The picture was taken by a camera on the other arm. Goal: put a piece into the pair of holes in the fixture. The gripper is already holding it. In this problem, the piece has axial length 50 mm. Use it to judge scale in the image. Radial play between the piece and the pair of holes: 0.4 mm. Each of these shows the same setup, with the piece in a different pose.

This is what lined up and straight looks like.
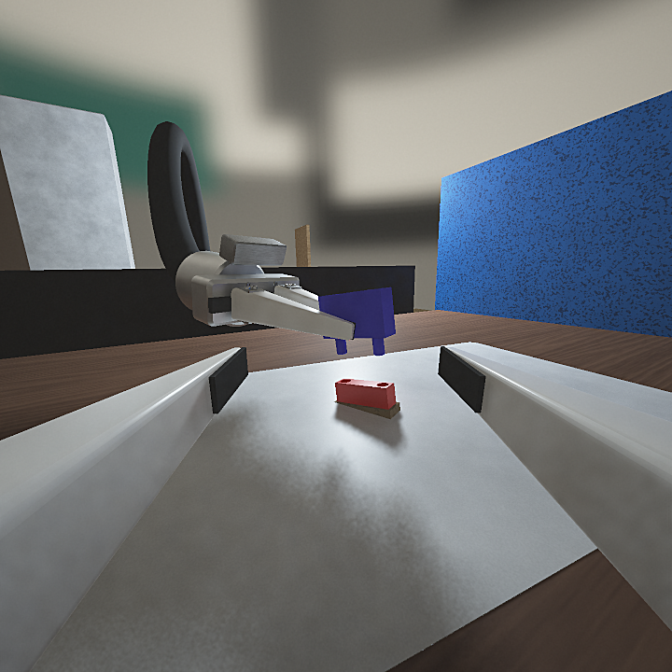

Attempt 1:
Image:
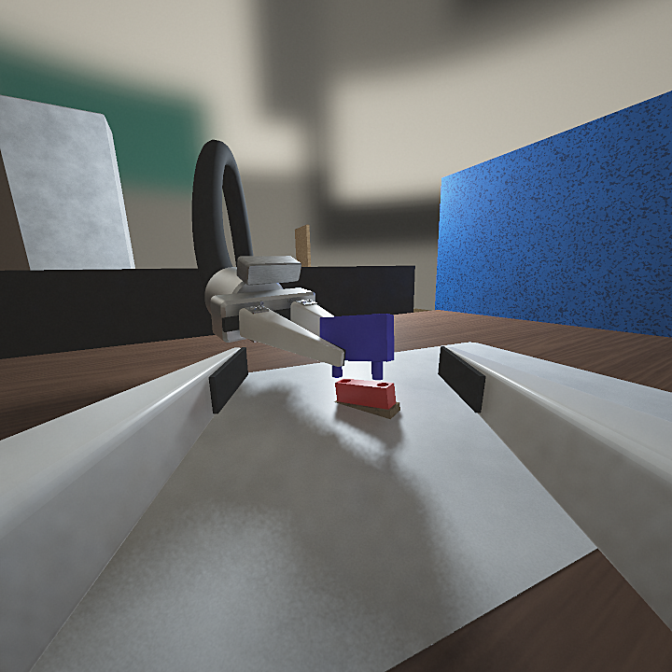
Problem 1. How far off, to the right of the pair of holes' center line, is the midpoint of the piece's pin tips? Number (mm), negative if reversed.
-4.9
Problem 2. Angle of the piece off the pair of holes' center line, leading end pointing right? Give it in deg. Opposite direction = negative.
-6
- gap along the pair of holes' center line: 5.4 mm

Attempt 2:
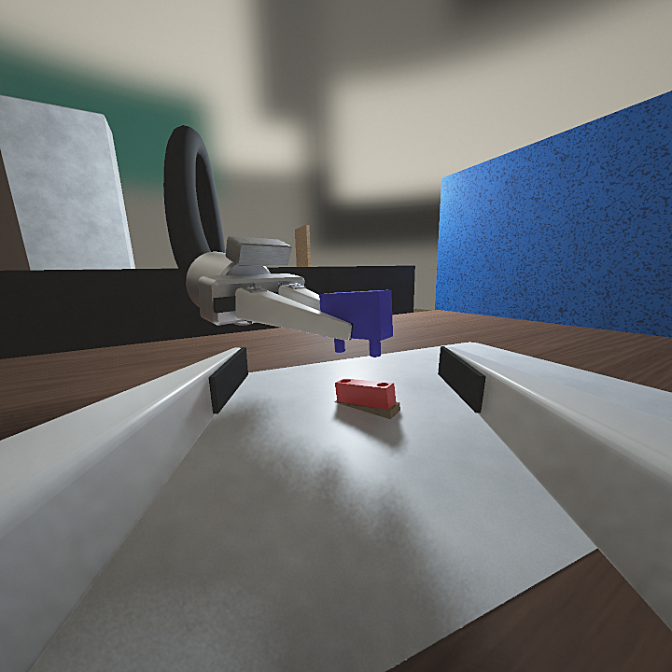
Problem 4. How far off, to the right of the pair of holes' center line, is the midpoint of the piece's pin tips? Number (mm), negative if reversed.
-2.4
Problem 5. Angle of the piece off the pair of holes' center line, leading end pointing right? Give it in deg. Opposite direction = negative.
-3
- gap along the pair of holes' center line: 23.9 mm

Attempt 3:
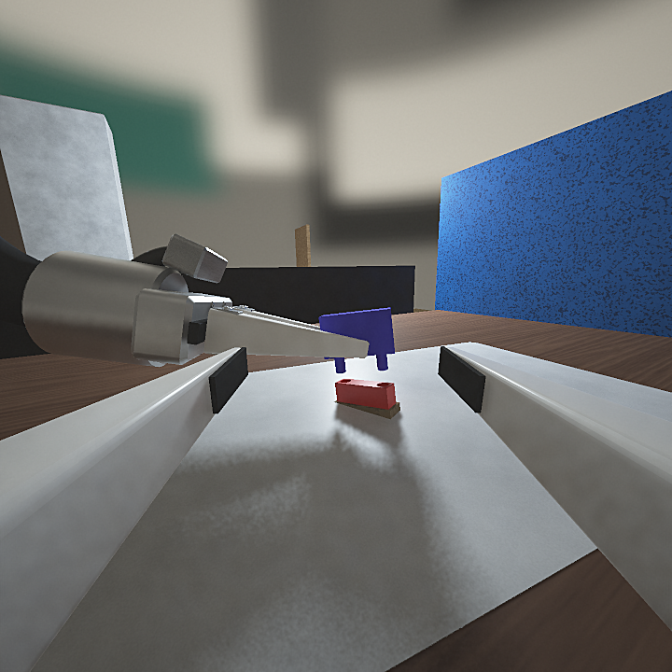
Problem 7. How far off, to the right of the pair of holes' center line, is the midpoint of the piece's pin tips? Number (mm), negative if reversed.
-0.1
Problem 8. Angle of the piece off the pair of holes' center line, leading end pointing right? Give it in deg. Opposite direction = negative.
0
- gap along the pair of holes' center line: 7.7 mm

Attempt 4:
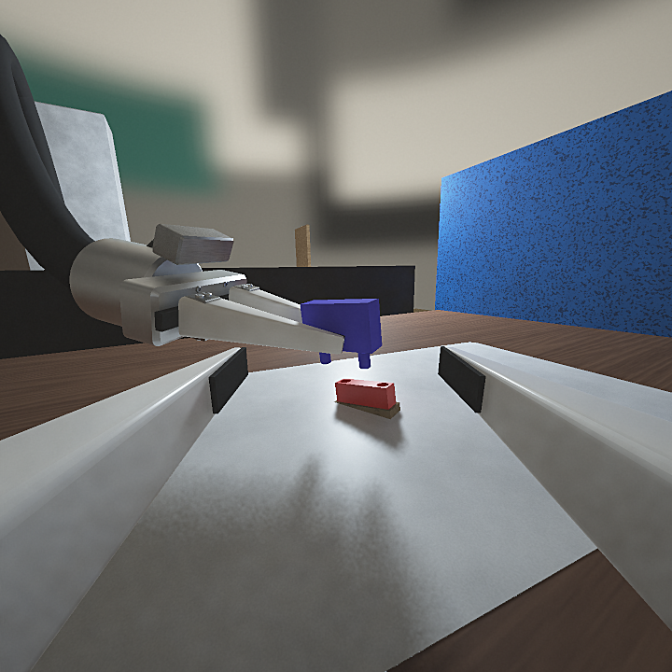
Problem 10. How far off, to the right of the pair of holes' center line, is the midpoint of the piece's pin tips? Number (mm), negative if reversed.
-12.9
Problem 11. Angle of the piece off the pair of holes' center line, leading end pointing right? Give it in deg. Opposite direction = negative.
-1
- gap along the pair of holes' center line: 18.8 mm

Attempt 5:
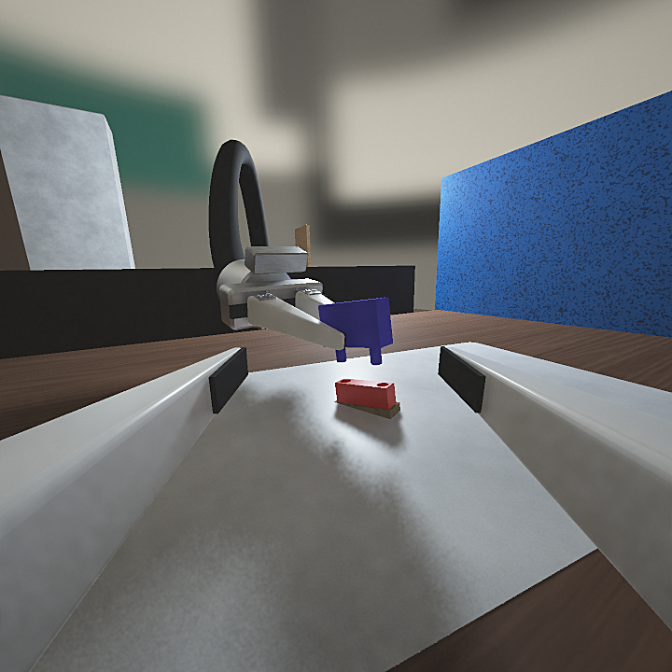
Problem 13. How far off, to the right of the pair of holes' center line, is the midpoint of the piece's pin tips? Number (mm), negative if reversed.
-2.0
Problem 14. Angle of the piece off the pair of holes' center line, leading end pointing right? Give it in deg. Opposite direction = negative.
0
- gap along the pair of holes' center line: 16.7 mm

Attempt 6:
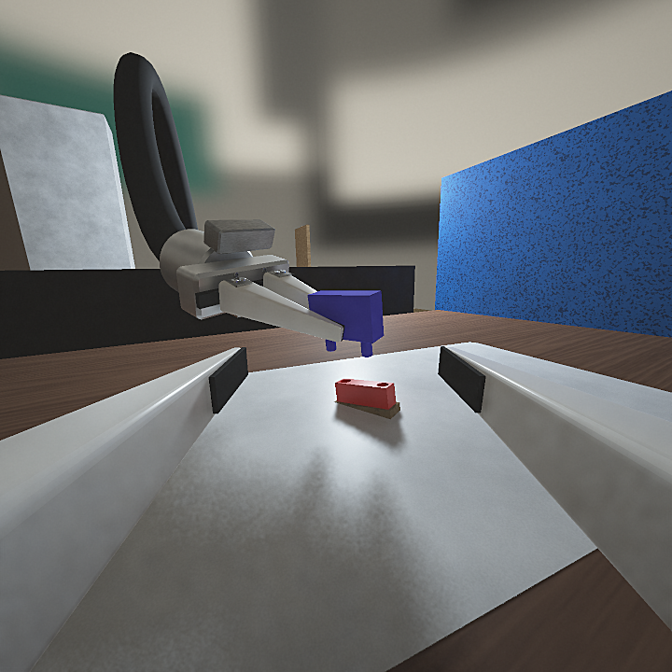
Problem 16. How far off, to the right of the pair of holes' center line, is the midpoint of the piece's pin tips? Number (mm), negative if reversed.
-9.0
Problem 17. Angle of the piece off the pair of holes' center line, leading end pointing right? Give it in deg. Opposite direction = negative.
-1
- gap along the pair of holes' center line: 24.9 mm

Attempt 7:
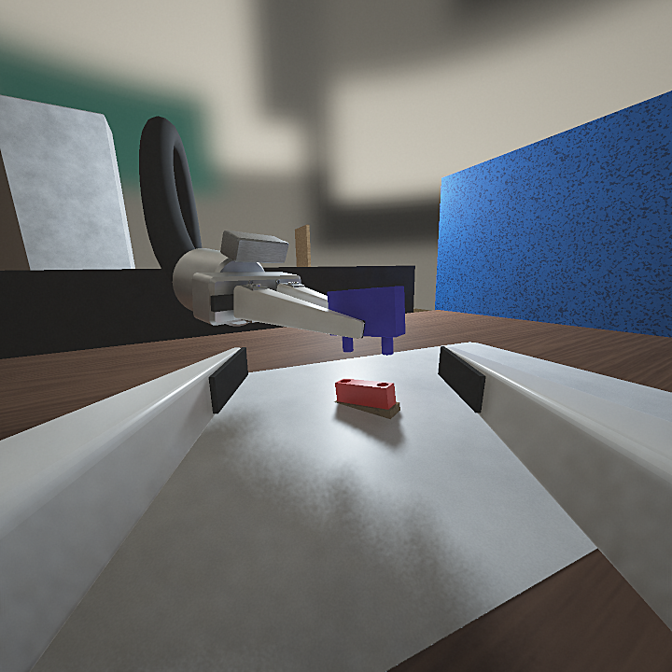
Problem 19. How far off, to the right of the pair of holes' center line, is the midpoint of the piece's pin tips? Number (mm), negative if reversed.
5.7
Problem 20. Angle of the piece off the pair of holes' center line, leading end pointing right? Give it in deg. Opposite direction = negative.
-3
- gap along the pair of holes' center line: 25.1 mm
